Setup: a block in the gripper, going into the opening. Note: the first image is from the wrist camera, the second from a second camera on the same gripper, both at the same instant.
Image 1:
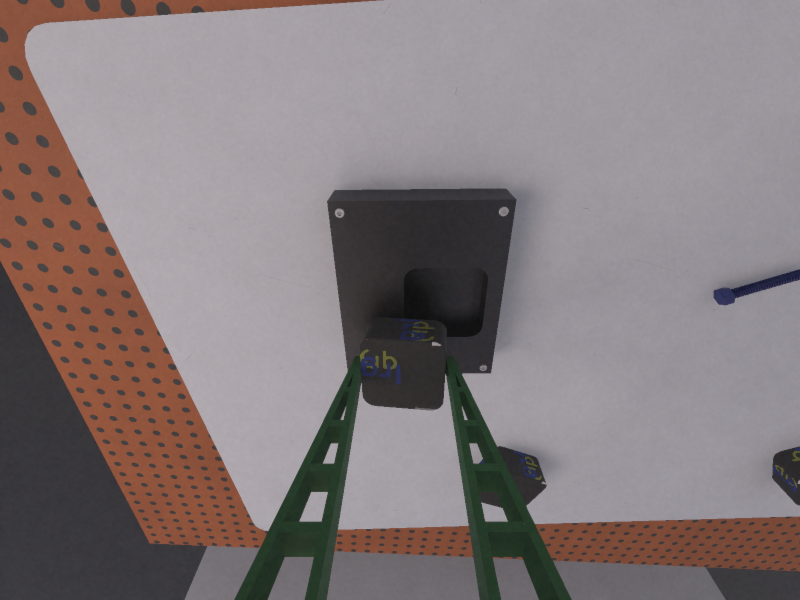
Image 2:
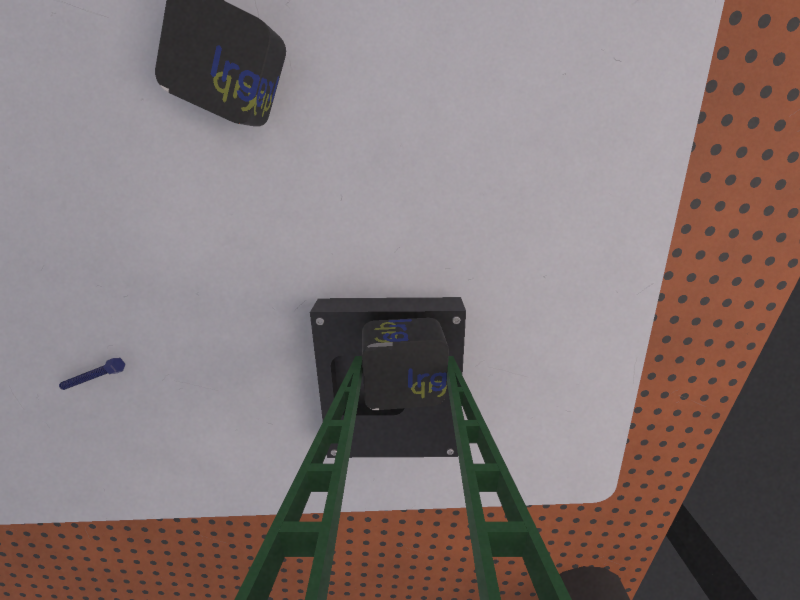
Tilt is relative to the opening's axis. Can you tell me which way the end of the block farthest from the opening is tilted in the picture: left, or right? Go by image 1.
Left
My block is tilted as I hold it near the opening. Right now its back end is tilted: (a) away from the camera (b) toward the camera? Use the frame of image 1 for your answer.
b
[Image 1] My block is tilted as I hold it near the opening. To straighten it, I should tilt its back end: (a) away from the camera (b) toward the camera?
a
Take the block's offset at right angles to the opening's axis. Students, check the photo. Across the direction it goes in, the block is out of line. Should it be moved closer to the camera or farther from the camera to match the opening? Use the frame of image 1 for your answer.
Closer
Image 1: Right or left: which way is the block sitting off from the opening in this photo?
left
